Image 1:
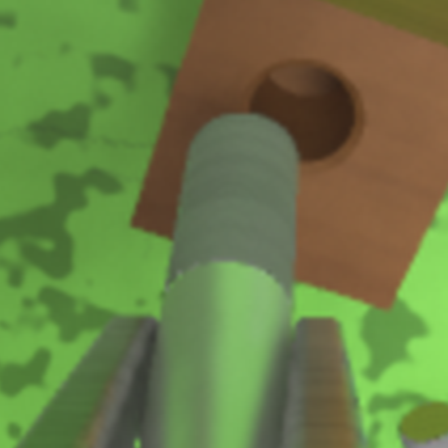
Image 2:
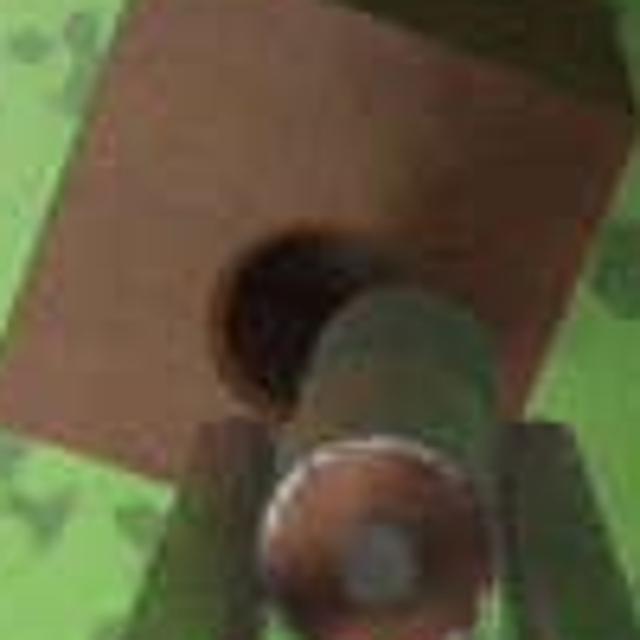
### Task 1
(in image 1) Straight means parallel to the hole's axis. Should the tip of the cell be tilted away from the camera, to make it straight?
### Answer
Yes
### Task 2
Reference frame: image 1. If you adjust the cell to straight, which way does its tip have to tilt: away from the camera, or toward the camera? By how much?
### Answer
Away from the camera, 6.9 degrees
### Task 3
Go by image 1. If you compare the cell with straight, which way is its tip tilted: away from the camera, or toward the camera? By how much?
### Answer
Toward the camera, 6.9 degrees
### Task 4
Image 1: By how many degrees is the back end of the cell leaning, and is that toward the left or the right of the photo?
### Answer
2.8°, toward the right.
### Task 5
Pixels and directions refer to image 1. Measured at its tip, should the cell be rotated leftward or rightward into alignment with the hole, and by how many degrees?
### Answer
Rightward, 2.8°
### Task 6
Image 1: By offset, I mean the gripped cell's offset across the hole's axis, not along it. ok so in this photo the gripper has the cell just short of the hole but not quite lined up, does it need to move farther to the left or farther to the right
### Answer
farther to the right
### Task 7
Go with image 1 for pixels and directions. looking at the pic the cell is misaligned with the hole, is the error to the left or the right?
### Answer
to the left
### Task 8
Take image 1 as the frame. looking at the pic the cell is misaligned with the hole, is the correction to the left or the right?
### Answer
to the right
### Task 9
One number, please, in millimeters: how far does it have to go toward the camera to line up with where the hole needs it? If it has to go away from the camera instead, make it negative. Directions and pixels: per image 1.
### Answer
+1 mm
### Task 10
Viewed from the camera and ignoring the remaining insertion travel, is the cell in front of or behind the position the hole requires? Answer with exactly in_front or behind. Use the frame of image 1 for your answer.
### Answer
behind
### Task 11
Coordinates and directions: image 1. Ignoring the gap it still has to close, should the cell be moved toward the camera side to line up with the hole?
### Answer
Yes
